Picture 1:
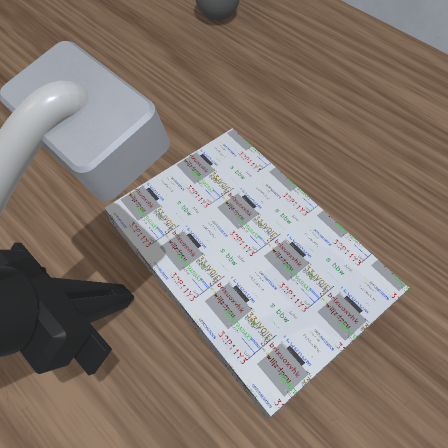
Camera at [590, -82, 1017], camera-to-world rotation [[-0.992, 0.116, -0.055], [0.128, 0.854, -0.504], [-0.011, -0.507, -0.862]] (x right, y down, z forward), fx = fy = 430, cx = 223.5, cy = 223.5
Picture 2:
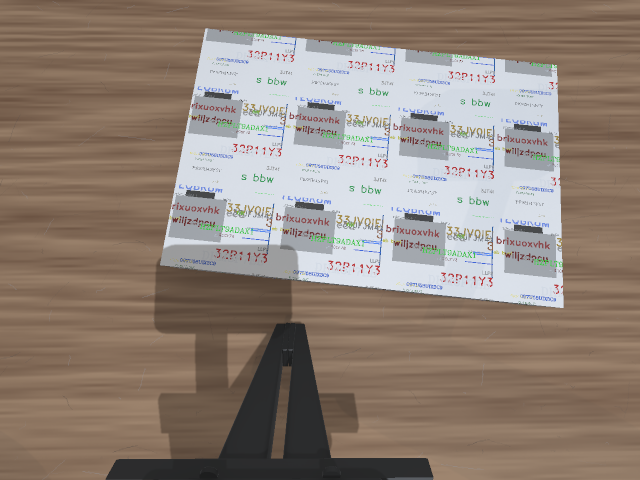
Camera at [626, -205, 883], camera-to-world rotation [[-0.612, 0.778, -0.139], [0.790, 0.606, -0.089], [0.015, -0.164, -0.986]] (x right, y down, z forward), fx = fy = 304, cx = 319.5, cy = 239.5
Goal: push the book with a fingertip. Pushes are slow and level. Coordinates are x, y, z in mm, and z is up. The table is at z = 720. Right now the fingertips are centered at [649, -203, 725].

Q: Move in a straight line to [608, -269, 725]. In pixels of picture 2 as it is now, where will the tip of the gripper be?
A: [243, 191]

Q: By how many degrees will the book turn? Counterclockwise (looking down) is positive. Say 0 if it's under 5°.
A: -24
